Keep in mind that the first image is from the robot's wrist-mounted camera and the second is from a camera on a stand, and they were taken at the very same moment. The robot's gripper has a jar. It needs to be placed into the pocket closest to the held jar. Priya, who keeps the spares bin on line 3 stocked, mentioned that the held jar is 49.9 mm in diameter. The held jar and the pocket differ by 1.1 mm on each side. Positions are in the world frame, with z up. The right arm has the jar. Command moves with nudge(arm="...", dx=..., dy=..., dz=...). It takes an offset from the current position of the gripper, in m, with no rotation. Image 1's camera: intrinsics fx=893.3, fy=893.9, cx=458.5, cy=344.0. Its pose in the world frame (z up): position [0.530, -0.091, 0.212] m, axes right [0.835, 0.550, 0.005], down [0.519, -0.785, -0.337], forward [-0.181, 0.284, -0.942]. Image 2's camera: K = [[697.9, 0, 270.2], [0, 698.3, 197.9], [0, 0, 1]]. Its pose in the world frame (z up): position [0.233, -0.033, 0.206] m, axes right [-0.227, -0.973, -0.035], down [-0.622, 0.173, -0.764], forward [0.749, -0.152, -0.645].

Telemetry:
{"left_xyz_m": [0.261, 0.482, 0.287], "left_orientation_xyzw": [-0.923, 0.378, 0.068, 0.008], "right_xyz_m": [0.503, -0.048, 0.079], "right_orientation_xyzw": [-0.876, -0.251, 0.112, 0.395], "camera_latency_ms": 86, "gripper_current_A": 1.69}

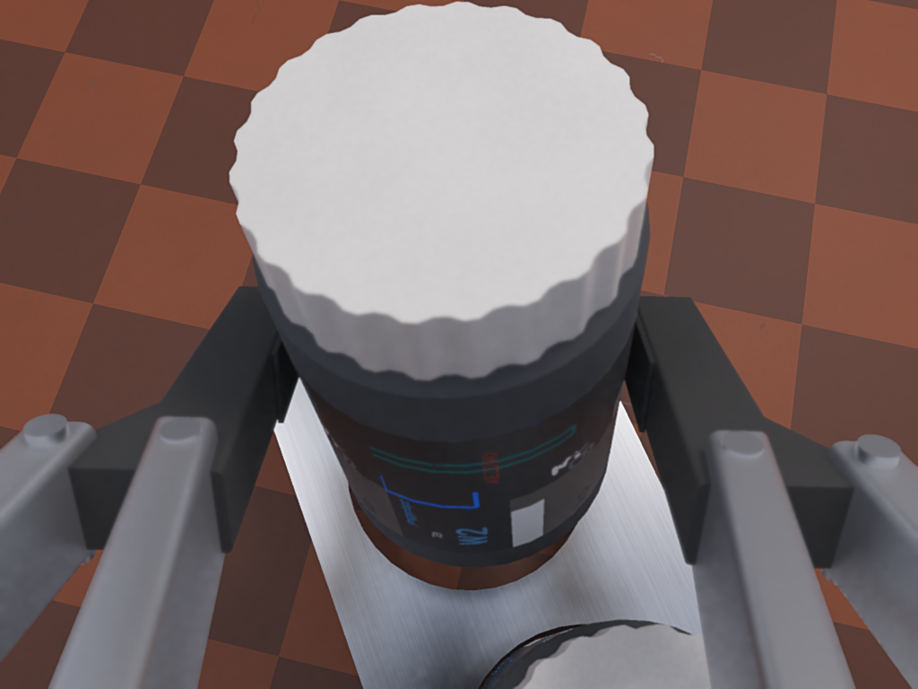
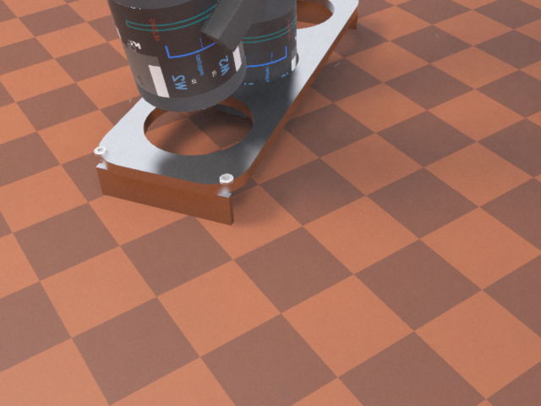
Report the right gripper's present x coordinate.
0.503 m
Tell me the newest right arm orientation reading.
[-0.876, -0.251, 0.112, 0.395]
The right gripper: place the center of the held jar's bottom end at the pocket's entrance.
nudge(arm="right", dx=-0.001, dy=0.000, dz=-0.024)
